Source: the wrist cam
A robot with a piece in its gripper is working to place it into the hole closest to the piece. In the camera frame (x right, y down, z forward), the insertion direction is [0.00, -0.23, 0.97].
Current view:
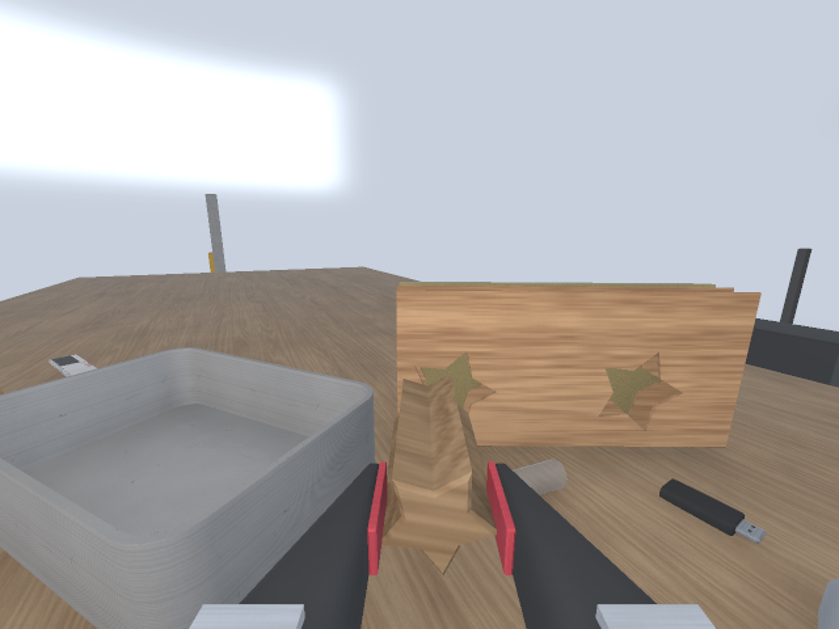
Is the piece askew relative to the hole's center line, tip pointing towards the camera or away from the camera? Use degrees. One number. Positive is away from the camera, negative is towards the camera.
0
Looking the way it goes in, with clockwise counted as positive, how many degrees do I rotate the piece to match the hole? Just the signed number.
-12
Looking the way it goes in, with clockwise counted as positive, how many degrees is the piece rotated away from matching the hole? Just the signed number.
+12
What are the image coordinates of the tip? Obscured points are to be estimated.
(430, 404)
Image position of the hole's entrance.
(451, 391)
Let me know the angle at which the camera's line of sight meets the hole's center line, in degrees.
25°
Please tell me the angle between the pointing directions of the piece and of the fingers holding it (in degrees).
1°
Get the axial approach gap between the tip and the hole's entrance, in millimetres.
11.2 mm
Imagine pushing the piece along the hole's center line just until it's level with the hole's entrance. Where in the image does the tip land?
(429, 394)
